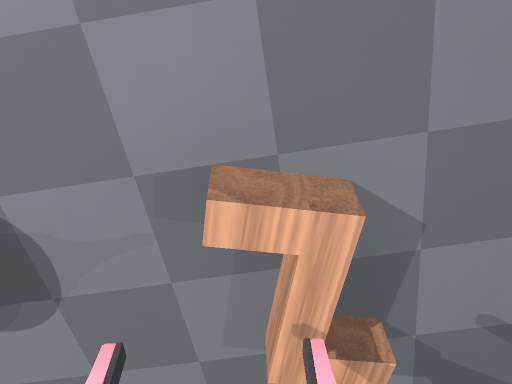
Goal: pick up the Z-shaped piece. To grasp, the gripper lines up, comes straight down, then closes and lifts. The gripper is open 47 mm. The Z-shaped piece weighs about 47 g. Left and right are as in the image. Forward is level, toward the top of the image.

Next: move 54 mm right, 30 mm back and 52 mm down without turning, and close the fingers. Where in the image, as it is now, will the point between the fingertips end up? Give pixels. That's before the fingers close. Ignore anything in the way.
(355, 287)

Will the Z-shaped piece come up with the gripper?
No
